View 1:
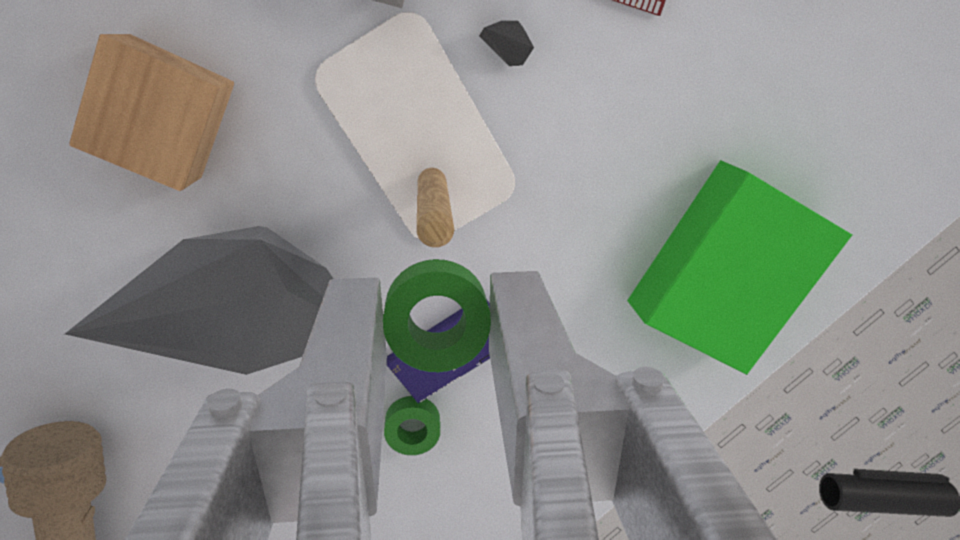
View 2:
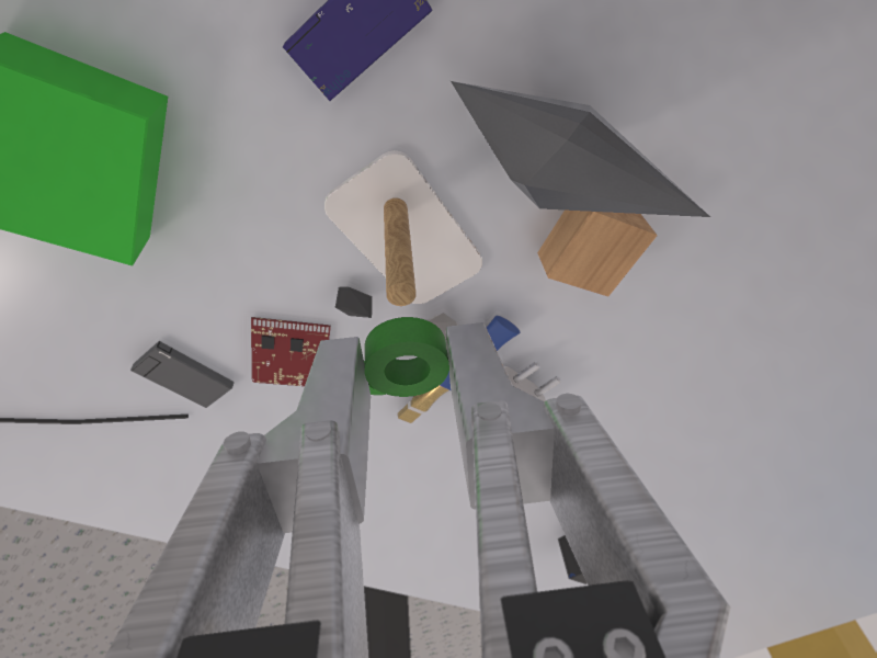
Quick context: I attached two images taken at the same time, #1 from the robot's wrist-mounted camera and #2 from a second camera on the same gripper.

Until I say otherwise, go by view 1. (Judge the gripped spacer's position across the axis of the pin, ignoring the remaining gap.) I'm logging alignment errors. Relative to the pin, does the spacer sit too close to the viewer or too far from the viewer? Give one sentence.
It sits too far from the viewer.

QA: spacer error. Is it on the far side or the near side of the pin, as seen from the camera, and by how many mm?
Far side, 8 mm

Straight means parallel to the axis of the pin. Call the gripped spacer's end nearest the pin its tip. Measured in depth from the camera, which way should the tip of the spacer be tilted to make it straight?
Toward the camera

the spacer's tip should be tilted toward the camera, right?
yes
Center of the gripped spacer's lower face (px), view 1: (436, 307)
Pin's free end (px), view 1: (435, 231)
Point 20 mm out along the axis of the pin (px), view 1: (437, 257)
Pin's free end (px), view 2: (401, 298)
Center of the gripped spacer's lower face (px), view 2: (405, 345)
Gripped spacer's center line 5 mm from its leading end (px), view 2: (406, 359)
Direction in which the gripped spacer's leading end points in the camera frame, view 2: [-0.10, -0.71, 0.70]
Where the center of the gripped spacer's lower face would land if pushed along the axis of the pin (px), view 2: (400, 279)
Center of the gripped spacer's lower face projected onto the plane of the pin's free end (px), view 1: (433, 261)
